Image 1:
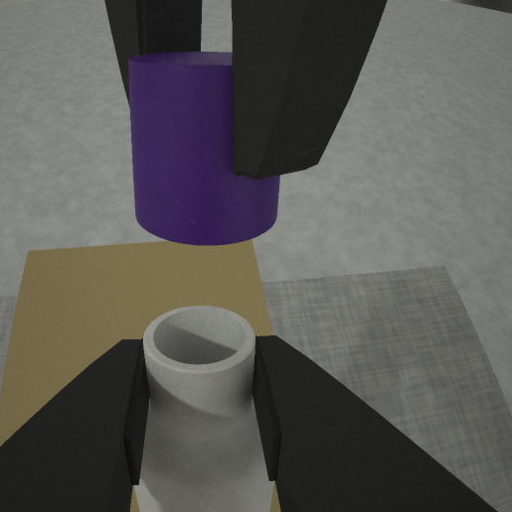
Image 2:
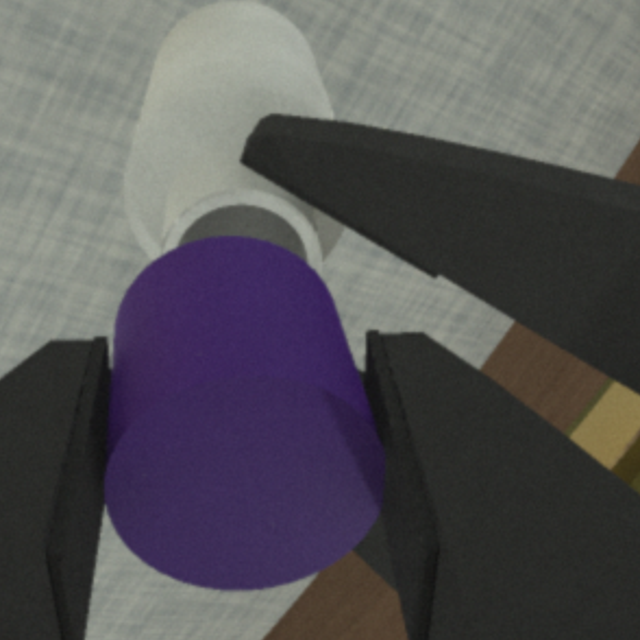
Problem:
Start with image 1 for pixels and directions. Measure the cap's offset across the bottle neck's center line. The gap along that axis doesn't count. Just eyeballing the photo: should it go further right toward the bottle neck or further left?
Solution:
It should go further left.
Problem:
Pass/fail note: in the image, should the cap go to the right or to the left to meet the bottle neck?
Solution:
To the left
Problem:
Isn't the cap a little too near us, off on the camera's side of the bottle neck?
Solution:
No
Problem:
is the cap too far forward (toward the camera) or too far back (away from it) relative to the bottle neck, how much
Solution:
too far back, 4 mm
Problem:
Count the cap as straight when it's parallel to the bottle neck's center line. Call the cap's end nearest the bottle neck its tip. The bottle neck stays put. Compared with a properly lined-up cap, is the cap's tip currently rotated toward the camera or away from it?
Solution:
The tip is rotated 3° away from the camera.
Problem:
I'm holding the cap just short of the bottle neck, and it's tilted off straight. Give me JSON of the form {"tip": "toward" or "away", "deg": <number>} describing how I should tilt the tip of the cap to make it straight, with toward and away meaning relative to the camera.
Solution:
{"tip": "toward", "deg": 3}
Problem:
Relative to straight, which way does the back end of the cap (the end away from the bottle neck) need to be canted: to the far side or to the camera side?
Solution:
Far side
